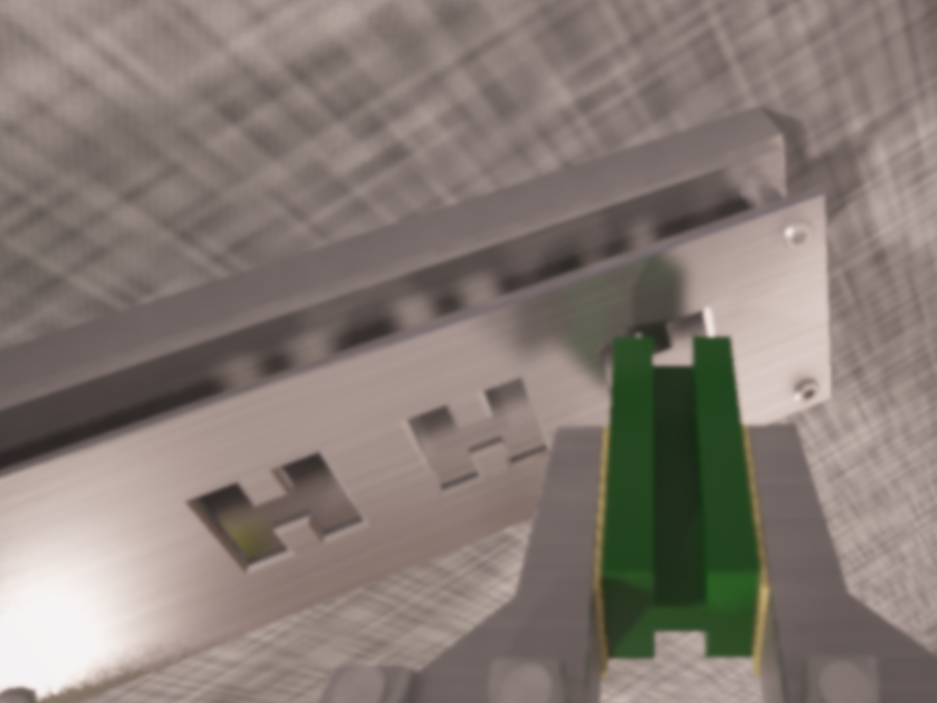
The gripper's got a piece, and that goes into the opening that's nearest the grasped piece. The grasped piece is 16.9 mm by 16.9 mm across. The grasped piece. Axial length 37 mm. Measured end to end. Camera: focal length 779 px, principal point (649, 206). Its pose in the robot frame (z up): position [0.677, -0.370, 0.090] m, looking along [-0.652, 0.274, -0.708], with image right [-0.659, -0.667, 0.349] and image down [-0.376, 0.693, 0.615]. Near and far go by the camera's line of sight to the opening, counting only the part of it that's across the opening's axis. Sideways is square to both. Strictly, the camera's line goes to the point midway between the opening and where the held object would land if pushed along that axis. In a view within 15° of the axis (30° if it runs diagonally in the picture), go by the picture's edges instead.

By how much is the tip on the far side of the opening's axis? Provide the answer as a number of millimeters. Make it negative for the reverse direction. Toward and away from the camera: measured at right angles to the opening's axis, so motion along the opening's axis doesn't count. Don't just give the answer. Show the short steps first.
Tip at (672, 377), opening at (662, 369)
Gap along the axis ≈ 5.3 mm
Pushed straight in, it lands at (660, 354)
Its miss has a component of 14.4 px nearer to the camera
Scale that way ≈ 4.39 px/mm
Offset = 14.4 / 4.39 = 3.3 mm
Answer: -3.3

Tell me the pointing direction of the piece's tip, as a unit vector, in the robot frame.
[-0.35, -0.14, -0.93]

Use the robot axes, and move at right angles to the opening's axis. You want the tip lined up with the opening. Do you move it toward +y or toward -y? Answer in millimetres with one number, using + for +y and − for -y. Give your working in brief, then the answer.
Move to the right ≈ -0.8 mm, along [-0.46, -0.89, -0.03]
Move further from the camera ≈ 3.3 mm, along [-0.88, 0.45, 0.14]
y: -0.8 × -0.89 + 3.3 × 0.45 = 2.2 mm
Answer: 2.2

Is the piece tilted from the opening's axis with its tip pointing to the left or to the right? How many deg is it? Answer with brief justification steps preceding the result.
Tip at (672, 377)
30 mm back along its center line: (678, 561)
If it were straight, that would be at (761, 548)
The difference has a component of 79.5 px to the left
At about 8.48 px/mm, that's 79.5 / 8.48 = 9.4 mm
Its back end leans asin(9.4 / 30) = 18° that way, so its tip points to the right
Answer: 18° right

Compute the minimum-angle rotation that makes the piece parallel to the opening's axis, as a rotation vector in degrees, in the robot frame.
[13, -14, -3]

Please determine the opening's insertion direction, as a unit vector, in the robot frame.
[-0.11, 0.09, -0.99]

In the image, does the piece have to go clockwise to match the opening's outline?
No.

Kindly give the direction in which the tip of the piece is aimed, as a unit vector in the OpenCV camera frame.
[0.00, -0.54, 0.84]

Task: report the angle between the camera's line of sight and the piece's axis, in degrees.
45
